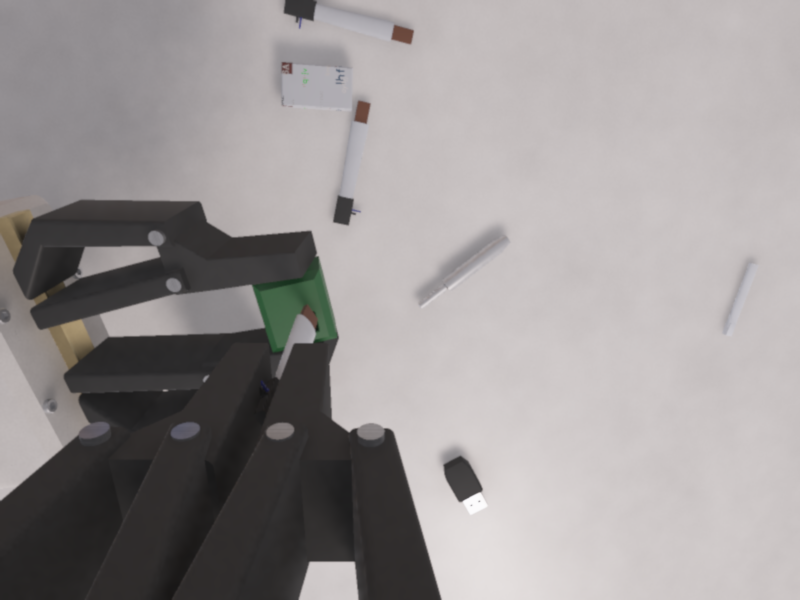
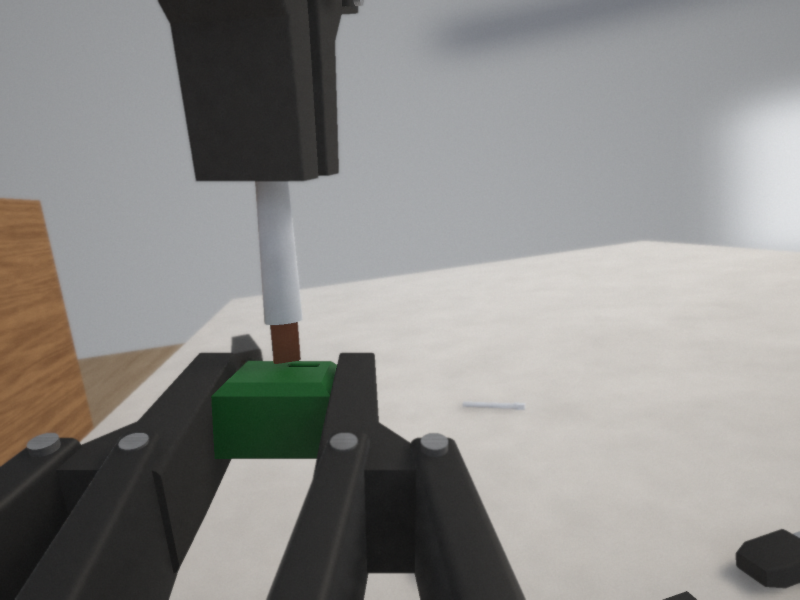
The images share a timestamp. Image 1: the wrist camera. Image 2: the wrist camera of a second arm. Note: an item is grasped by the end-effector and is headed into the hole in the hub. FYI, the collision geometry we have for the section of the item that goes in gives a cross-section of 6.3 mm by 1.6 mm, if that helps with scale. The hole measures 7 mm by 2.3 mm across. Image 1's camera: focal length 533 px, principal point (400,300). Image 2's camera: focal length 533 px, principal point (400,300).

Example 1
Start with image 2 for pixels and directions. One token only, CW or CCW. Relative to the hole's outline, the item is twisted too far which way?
CCW
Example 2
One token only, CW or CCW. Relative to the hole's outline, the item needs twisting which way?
CW
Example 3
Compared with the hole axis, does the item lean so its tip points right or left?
Right
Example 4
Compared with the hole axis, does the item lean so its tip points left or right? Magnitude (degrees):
Right, 3°
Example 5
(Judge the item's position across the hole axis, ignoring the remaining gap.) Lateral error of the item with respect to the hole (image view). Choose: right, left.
Left
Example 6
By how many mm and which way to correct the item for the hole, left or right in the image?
4 mm right
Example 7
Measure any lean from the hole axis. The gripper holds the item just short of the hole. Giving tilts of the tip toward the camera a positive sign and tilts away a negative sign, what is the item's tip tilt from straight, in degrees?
-8°
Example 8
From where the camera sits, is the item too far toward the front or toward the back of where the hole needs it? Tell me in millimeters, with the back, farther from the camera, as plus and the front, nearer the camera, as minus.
+1 mm
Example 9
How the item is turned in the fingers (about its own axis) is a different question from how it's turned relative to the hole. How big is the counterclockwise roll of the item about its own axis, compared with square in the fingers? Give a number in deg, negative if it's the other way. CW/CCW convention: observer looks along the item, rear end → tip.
30
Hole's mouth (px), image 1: (313,322)
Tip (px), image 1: (310,312)
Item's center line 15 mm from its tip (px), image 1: (303,333)
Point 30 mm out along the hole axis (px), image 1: (313,368)
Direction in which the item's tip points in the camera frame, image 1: [-0.01, -0.38, 0.92]
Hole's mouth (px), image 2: (303,365)
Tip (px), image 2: (287,361)
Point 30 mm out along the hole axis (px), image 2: (299,236)
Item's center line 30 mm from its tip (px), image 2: (276,234)
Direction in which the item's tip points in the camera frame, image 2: [0.02, 0.96, 0.29]
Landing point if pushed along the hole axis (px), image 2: (287,365)
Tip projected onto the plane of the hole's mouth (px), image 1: (310,311)
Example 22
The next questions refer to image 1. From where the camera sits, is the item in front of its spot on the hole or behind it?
in front
